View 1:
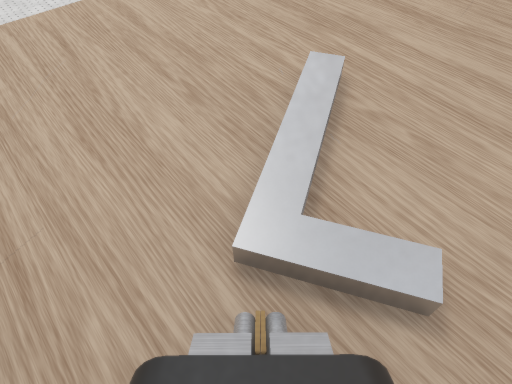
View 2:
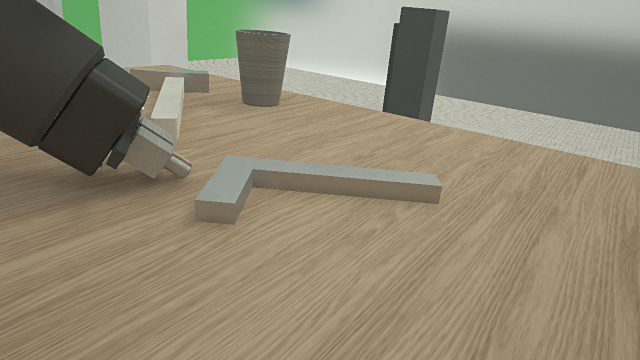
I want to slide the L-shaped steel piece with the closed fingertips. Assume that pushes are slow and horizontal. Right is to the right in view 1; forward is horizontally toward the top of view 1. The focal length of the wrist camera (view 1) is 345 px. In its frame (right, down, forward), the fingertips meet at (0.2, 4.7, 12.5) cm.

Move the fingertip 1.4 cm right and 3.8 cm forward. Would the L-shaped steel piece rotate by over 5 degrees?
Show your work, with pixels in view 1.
The push goes from (260, 322) to (291, 231).
In view 1, it goes mostly up.
The center of mass is at (314, 165).
The push's line passes through the center of mass.
Pushing up, through the center of mass, slides it with almost no turn.
Answer: No.

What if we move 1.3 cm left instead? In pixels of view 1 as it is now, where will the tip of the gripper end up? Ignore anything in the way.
(223, 322)

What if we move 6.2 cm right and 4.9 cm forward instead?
(397, 210)

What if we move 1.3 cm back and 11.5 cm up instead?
(256, 11)
